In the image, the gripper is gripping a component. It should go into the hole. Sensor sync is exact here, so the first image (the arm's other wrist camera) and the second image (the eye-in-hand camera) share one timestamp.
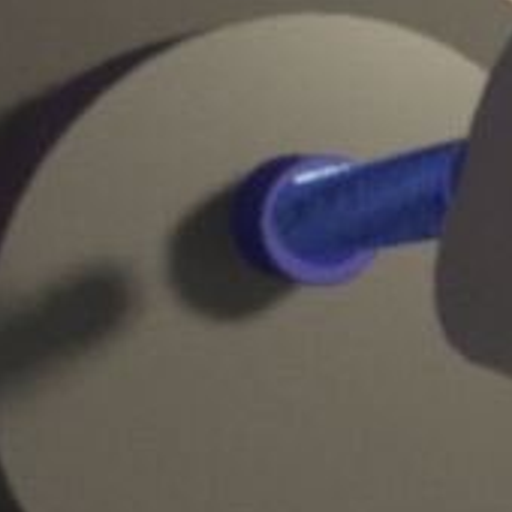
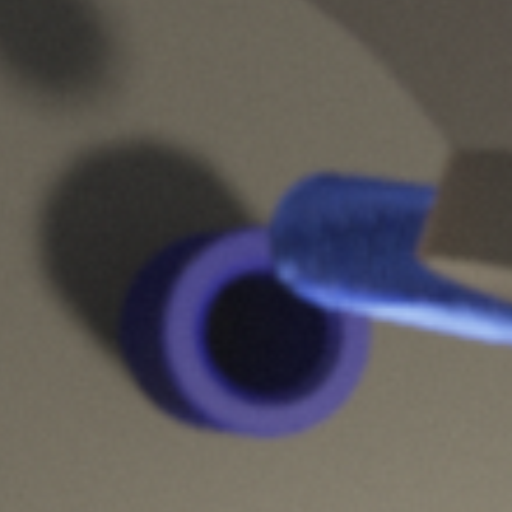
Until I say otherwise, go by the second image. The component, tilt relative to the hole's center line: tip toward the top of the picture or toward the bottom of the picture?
Up
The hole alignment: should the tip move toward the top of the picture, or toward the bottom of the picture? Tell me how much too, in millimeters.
7.3 mm down
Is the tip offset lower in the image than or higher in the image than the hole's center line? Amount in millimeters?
7.3 mm higher
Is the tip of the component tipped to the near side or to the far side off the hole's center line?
Near side
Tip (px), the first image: (306, 218)
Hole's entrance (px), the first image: (326, 220)
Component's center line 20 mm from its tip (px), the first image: (405, 199)
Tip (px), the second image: (324, 236)
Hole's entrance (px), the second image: (271, 331)
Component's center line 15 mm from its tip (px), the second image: (438, 255)
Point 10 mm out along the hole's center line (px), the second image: (318, 331)
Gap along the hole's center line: 11.3 mm
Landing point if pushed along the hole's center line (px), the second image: (269, 241)
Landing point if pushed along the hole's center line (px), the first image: (271, 214)
